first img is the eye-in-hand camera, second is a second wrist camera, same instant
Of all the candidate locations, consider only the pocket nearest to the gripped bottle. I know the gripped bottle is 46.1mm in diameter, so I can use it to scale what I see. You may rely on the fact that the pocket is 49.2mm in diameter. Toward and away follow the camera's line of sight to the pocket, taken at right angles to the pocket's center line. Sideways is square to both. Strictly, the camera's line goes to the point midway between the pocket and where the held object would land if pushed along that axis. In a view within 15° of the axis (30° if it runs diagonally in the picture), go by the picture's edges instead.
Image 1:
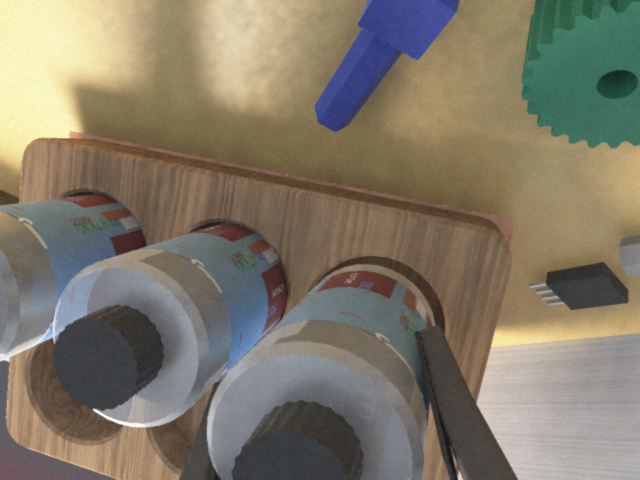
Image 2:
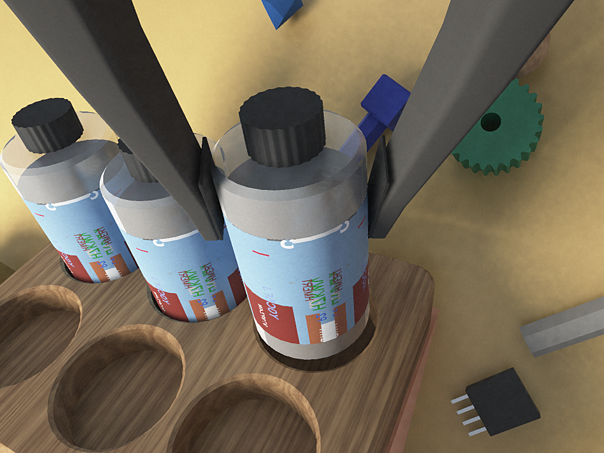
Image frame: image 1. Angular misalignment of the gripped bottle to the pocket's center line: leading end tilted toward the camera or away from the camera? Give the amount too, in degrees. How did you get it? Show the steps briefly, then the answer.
If it were straight, the gripped bottle would be seen about 20° from end-on
It's seen about 20° from end-on
Its rear end leans 20 - 20 = 0°
Answer: 0 degrees

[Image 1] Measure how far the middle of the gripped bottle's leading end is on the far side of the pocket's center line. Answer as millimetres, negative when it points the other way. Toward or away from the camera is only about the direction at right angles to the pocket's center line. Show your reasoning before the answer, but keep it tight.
Image 1: leading end at (367, 328), pocket at (372, 326)
Image 2: leading end at (311, 311), pocket at (315, 314)
Let g be the gap along the axis, d the offset away from image 1's camera, and s the offset to the right in image 1
s ≈ -1.2 mm
In image 1 it looks 1.6 mm out along the axis: 0.34 g + 0.94 d + 0.01 s = 1.6
In image 2 it looks 1.5 mm out along the axis: 0.59 g - 0.57 d - 0.58 s = 1.5
Solving: g = 2.2 mm, d = 0.9 mm
Answer: 0.9

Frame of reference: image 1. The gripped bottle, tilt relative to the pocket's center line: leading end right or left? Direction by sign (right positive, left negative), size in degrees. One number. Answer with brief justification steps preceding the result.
Leading end at (367, 328)
50 mm back along its center line: (338, 390)
If it were straight, that would be at (337, 390)
The difference has a component of 0.3 px right
At about 3.95 px/mm, that's 0.3 / 3.95 = 0.1 mm
Its rear end leans asin(0.1 / 50) = 0° that way
Answer: 0

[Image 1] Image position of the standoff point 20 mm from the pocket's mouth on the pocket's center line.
(363, 345)

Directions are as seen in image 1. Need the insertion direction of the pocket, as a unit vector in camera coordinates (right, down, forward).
[0.24, -0.16, 0.96]

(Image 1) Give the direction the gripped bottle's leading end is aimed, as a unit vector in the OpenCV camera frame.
[0.24, -0.16, 0.96]

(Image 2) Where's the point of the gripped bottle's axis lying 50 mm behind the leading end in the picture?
(298, 220)

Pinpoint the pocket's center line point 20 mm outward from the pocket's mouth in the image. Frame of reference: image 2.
(311, 282)

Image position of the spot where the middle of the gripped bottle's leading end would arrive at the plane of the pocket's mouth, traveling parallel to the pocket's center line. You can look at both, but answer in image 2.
(312, 314)

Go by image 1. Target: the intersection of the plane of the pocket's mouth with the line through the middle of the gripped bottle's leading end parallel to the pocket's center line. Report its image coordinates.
(368, 326)

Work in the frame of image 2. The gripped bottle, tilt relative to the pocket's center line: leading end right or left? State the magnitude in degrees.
0 degrees

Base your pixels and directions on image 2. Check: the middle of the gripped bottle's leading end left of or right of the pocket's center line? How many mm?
left, 1.4 mm

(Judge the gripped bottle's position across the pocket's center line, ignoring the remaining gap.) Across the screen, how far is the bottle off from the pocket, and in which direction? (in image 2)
1.4 mm to the left
